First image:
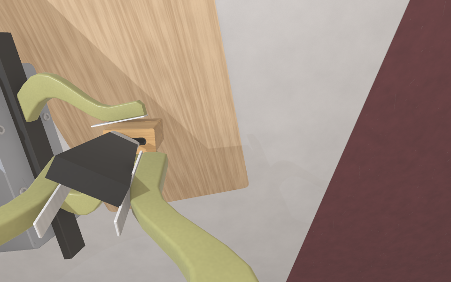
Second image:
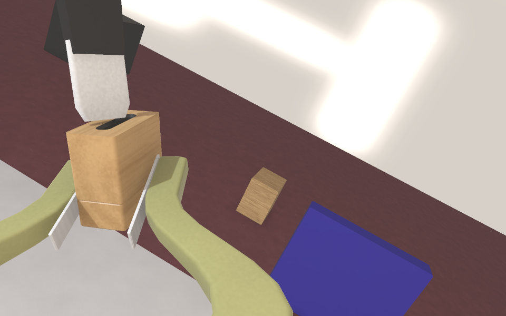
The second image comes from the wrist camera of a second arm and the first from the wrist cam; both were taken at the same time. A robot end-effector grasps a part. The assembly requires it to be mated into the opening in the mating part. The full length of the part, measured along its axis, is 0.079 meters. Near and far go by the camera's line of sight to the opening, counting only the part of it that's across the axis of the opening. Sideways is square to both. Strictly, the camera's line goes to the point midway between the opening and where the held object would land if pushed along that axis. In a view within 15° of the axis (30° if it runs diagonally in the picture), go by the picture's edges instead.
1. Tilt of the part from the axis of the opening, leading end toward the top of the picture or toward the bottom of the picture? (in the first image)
Down

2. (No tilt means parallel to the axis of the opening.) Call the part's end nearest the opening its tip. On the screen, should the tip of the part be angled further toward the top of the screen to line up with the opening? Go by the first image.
Yes

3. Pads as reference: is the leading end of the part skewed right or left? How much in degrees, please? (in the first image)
Left, 9°
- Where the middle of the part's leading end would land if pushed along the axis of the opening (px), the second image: [106, 122]
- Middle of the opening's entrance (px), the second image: [117, 121]
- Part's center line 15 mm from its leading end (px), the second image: [97, 56]
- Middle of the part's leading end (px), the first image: [126, 137]
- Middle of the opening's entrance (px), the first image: [129, 141]
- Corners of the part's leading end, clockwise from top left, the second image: [83, 121], [122, 117], [126, 117], [87, 121]
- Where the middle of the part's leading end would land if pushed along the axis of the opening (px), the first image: [126, 137]

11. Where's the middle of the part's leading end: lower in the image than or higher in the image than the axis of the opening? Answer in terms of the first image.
Higher
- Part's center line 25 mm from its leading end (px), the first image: [118, 146]

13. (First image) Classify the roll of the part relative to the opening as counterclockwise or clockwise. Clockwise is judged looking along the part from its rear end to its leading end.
Clockwise

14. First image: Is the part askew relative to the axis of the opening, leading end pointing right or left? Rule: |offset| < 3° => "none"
Left

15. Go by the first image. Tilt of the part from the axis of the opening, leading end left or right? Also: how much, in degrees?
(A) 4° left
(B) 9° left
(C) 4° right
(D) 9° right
B
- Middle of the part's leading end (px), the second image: [105, 119]

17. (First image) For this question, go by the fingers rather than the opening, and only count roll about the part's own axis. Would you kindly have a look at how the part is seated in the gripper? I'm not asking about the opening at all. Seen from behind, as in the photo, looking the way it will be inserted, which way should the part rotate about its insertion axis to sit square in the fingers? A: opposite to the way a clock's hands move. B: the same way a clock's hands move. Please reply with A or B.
A

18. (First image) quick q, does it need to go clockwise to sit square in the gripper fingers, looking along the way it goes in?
no
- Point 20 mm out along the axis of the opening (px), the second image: [108, 37]

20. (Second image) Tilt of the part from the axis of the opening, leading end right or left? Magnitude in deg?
Right, 1°

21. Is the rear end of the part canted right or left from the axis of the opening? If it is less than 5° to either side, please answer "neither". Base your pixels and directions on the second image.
neither
